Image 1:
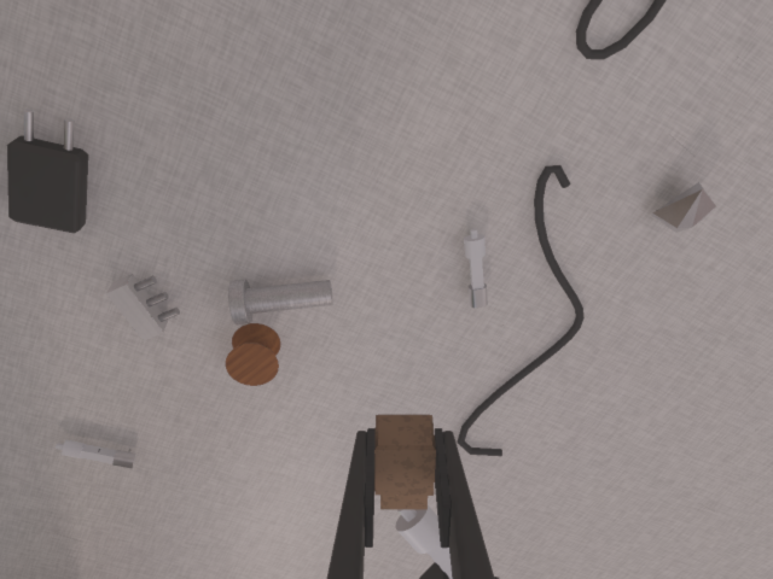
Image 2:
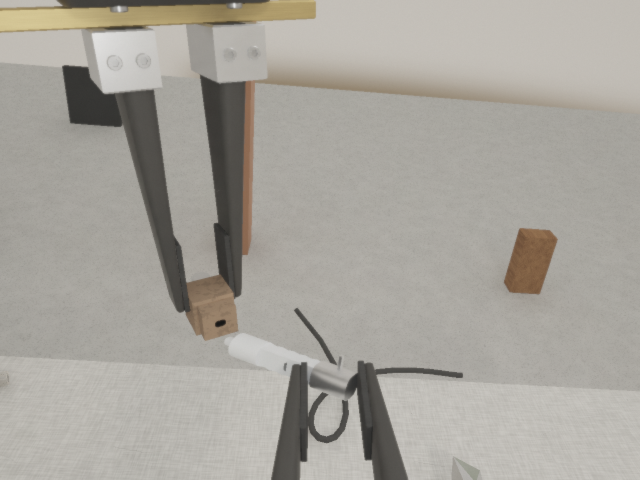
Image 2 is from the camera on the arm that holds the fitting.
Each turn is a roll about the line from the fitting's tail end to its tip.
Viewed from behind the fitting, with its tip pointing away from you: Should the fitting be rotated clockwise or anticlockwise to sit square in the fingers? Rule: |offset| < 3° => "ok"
anticlockwise
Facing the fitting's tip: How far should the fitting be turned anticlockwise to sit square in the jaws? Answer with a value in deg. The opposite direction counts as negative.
-21
